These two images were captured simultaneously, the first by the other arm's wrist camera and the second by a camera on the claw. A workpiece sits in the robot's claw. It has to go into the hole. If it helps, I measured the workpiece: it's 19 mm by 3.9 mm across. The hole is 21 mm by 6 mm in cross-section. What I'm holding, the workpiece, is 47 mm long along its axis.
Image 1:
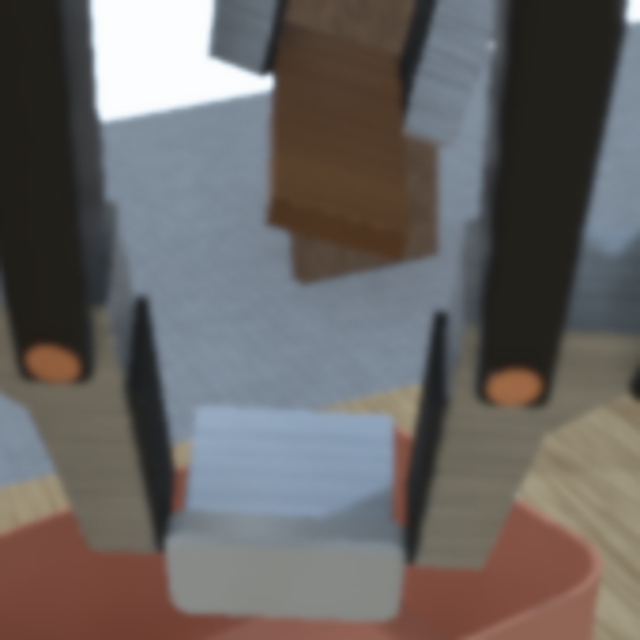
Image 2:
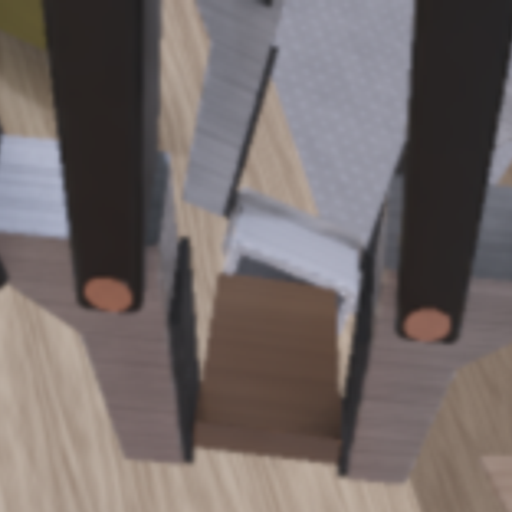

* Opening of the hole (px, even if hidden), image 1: (294, 441)
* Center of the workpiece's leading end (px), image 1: (337, 230)
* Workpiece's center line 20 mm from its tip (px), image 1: (336, 147)
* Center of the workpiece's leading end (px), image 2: (276, 292)
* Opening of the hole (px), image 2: (288, 291)
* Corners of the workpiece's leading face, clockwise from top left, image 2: (218, 271), (336, 287), (332, 312), (216, 297)
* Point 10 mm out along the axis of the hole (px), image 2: (285, 313)
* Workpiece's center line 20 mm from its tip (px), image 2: (272, 348)
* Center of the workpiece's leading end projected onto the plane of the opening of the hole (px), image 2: (285, 227)
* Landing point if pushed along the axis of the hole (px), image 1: (331, 372)
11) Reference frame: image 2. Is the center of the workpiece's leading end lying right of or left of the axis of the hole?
Left
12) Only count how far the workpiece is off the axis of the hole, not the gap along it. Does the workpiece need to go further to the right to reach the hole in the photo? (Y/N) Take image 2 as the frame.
Y
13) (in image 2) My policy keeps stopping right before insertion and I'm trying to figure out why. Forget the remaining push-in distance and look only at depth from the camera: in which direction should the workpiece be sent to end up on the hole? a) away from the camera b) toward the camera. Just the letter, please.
a
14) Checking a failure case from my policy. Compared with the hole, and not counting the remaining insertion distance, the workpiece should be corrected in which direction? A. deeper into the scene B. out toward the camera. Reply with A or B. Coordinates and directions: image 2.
A
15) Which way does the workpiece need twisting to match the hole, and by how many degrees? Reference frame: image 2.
Clockwise, 13°
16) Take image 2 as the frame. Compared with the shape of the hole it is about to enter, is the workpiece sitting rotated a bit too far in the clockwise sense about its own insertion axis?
No
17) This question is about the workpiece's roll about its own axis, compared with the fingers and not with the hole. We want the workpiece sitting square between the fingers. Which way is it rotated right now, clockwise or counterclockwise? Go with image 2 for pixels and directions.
Right now it's rotated clockwise, by 3°.
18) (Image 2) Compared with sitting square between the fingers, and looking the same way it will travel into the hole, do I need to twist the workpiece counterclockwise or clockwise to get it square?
counterclockwise
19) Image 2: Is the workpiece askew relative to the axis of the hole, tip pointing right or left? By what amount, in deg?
2° left
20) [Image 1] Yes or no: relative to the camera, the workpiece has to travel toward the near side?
No
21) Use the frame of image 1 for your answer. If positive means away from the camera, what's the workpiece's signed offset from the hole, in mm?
-10.2 mm
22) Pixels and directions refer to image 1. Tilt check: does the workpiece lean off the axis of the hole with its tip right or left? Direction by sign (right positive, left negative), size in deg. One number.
2
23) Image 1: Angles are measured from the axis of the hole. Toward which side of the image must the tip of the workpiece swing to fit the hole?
Left
